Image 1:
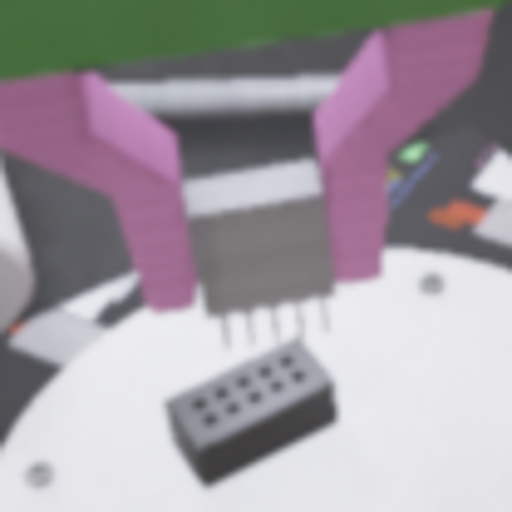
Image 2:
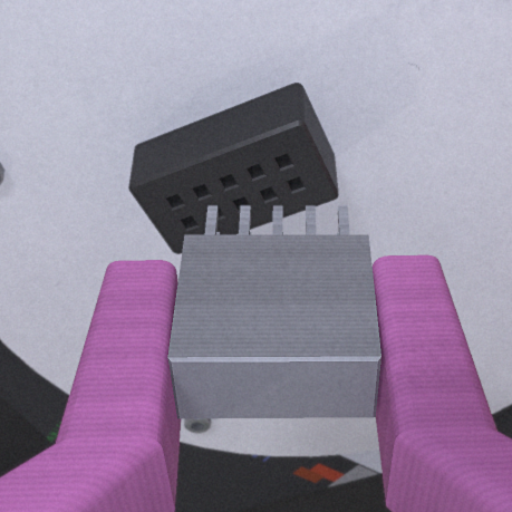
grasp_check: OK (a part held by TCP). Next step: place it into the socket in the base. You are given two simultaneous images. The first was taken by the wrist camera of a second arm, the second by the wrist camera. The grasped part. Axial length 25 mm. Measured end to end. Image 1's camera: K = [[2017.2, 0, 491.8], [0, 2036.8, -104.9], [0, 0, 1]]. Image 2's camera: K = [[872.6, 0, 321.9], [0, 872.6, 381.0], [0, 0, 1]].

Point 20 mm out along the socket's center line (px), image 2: (232, 315)
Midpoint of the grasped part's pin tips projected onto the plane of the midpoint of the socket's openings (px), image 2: (276, 177)

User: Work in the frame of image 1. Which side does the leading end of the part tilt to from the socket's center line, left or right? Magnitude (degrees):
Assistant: 1.5 deg right

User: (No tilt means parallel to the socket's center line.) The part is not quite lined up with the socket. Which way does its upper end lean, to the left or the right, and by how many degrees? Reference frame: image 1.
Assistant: To the left, 1.5°
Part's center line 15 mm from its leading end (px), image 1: (262, 247)

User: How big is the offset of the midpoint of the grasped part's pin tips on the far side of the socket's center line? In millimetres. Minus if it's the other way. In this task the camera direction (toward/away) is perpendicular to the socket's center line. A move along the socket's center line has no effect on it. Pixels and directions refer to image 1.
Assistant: 2.1

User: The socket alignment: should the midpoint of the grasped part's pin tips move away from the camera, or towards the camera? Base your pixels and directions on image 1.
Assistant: Towards
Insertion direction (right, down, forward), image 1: [0.04, 0.84, 0.54]
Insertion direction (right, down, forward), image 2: [-0.05, -0.76, 0.65]
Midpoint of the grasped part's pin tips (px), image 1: (276, 330)
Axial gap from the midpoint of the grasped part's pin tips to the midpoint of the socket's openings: 8.2 mm

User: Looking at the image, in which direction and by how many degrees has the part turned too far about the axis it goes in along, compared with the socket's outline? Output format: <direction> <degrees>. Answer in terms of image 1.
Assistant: clockwise 22.8

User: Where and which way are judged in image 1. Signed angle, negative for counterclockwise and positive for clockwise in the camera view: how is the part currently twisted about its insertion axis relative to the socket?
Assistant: 22.8°
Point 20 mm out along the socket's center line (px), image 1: (233, 285)

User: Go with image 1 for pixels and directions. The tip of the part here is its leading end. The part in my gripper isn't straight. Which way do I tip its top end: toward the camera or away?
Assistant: Toward the camera.

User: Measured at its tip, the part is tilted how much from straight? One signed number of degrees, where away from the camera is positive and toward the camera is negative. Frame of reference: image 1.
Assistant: -3.4°
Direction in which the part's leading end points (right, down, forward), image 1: [0.08, 0.87, 0.49]
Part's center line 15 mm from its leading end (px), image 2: (277, 314)
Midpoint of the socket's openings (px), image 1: (249, 390)
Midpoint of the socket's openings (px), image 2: (234, 193)
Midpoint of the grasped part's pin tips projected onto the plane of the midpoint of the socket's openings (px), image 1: (282, 372)
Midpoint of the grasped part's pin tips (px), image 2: (278, 223)

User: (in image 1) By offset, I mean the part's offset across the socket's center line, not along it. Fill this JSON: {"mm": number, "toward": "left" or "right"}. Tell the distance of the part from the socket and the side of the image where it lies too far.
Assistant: {"mm": 5.0, "toward": "right"}

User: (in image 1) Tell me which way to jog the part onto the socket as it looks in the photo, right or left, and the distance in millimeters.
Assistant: Left, 5.0 millimeters

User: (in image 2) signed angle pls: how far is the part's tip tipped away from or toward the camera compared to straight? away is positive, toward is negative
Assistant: +3.3°
